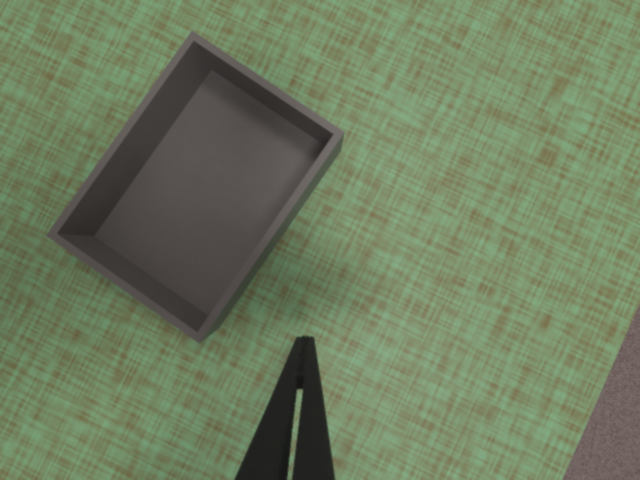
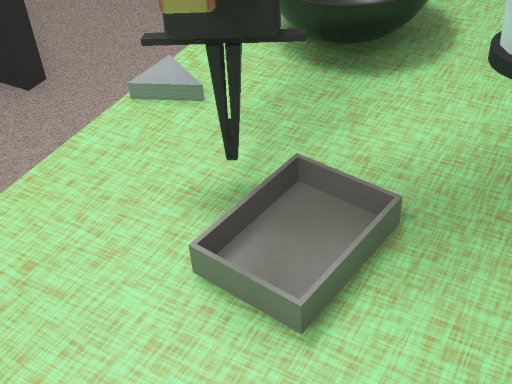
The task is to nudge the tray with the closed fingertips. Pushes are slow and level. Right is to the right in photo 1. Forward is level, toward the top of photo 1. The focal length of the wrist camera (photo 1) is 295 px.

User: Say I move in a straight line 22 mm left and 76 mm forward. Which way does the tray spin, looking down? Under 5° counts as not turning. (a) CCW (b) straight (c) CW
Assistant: a

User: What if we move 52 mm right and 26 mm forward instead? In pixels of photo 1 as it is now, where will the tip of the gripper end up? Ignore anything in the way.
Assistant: (404, 290)

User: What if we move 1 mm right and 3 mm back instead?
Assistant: (308, 346)

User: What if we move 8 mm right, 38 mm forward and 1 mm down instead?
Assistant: (320, 267)
